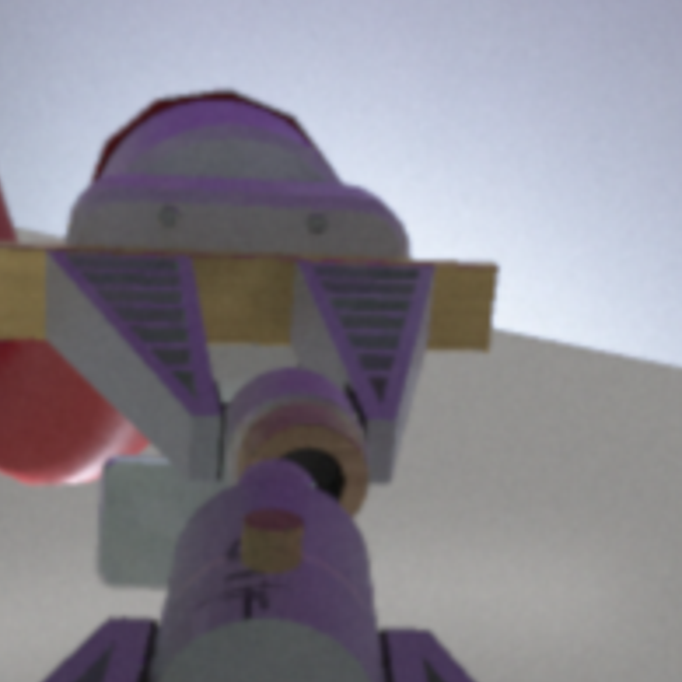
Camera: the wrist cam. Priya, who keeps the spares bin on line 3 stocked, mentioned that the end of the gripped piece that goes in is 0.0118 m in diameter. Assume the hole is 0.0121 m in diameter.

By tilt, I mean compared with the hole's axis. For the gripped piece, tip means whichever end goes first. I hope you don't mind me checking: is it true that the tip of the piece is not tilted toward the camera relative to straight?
Yes
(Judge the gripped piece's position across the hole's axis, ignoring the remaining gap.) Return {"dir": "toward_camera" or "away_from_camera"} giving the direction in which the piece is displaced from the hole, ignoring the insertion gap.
{"dir": "toward_camera"}
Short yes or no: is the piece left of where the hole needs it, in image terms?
Yes
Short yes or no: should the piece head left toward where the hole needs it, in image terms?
No
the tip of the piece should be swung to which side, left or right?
left
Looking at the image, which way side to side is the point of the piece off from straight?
Right
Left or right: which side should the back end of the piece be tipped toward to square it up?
Right
